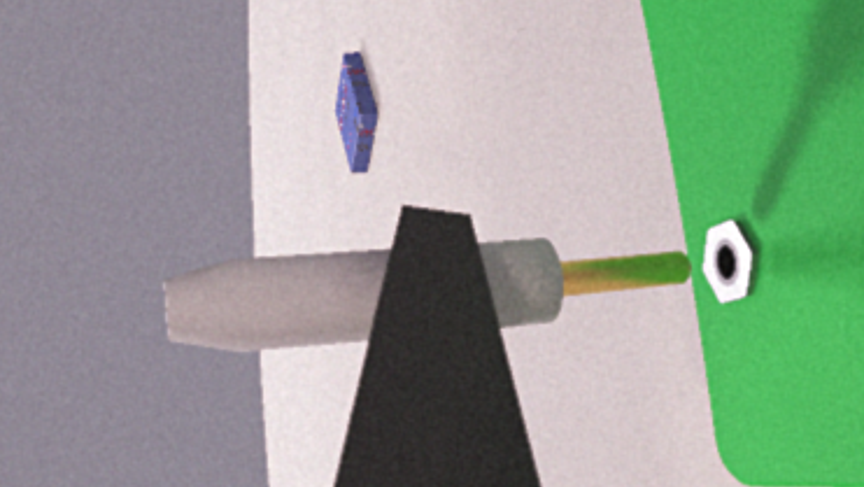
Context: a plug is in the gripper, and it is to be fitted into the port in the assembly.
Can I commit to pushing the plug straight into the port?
Yes. It's lined up and straight, so push it straight in.

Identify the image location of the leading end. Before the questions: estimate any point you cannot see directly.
(685, 267)

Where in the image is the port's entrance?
(726, 262)

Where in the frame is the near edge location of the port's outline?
(736, 261)

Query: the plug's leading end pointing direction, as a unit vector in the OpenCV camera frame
[0.95, -0.05, 0.32]

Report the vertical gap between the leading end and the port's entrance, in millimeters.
6

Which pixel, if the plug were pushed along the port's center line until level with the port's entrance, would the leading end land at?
(726, 262)

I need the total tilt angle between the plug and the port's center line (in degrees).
0.0
